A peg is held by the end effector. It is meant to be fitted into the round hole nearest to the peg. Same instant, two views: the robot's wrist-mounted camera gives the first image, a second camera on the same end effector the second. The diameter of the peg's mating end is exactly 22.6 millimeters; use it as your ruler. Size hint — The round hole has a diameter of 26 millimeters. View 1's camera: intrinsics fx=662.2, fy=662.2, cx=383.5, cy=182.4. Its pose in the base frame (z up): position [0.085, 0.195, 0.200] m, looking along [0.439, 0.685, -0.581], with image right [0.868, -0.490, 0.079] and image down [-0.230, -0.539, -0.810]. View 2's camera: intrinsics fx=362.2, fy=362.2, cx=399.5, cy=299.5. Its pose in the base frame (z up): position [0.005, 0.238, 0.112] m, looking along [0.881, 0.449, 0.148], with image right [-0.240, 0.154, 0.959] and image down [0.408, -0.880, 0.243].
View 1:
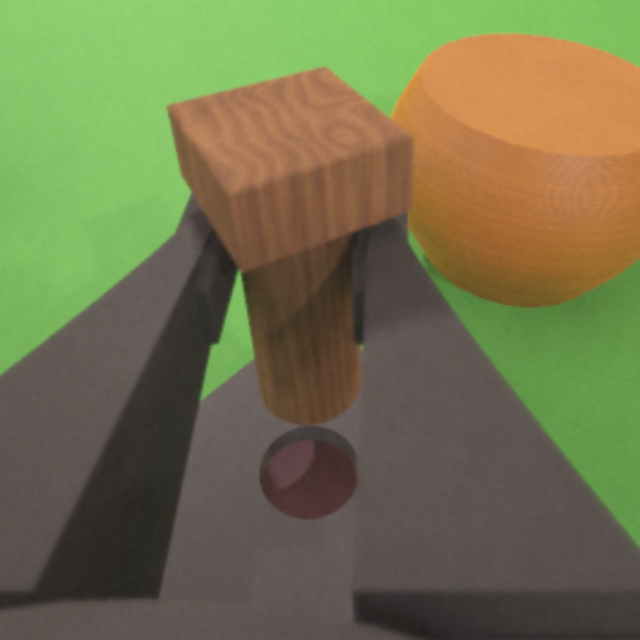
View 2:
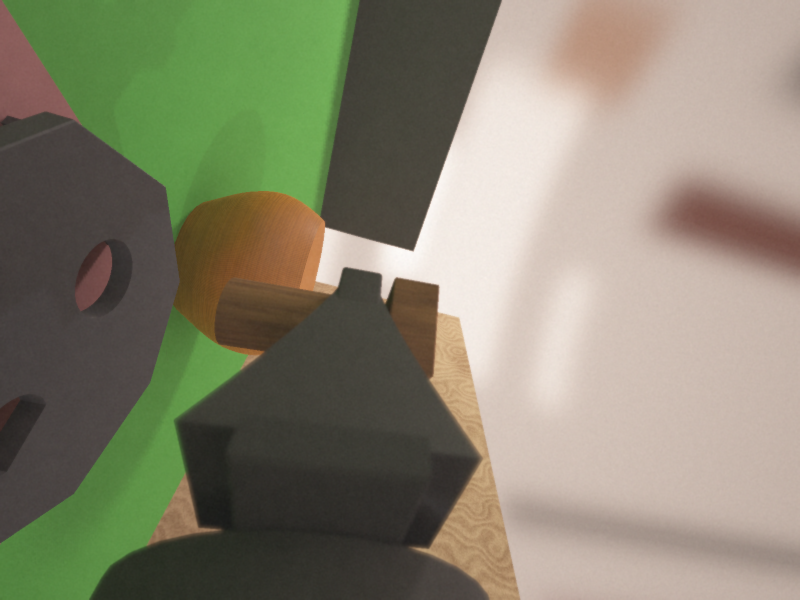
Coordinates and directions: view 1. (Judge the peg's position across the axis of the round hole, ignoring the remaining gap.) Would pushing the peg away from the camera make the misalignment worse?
No

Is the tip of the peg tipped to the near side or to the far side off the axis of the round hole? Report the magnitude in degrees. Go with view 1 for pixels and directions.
1.3° to the near side

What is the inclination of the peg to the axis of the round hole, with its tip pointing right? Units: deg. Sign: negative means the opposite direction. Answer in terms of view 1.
4.5

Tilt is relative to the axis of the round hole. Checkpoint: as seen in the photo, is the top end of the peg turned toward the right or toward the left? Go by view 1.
left

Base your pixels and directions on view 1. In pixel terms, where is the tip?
(310,381)

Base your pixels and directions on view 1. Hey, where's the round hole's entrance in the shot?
(310,469)

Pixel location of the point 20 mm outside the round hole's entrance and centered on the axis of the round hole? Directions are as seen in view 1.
(311,423)

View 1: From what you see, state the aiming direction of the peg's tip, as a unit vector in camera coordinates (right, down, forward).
[0.00, 0.82, 0.57]

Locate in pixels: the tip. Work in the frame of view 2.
(229,311)

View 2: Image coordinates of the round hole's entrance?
(106,278)

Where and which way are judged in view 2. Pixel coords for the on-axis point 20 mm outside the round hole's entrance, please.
(172,293)

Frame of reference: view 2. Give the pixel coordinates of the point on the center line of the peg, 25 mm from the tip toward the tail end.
(305,323)

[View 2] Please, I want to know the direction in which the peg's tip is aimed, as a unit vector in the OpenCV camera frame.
[-0.98, -0.17, -0.12]

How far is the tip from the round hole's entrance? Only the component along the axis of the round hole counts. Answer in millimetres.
39.0 mm

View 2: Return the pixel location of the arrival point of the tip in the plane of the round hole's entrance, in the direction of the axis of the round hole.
(101,281)

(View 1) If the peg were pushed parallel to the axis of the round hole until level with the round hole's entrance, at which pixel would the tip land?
(308,477)

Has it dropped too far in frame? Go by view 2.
Yes

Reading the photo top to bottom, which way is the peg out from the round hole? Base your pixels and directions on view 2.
Toward the bottom

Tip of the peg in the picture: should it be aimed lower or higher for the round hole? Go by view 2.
higher

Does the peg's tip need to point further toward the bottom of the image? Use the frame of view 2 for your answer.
No
